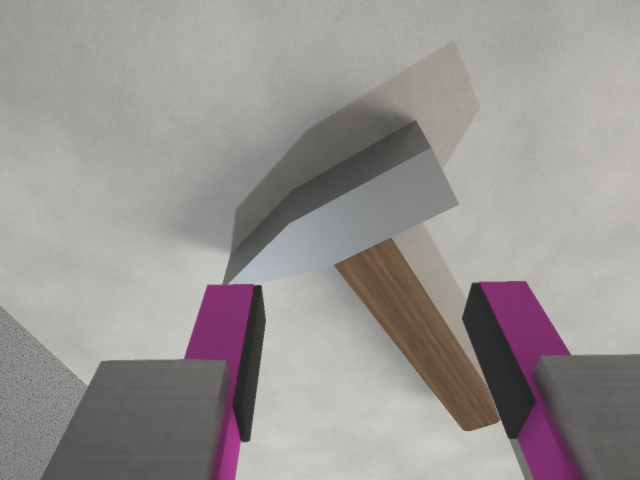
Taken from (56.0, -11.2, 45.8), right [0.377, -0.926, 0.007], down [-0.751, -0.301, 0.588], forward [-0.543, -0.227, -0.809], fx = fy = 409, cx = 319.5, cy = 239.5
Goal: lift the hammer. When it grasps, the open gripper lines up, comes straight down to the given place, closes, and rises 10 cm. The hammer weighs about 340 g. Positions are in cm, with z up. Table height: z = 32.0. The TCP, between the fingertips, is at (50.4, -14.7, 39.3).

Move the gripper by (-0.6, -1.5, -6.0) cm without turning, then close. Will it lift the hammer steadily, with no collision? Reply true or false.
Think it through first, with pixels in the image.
Open fingertips: (317, 205) and (442, 204)
Their height above the table: 1.3 cm
Way in: a finger hits the hammer at (315, 227).
Answer: false
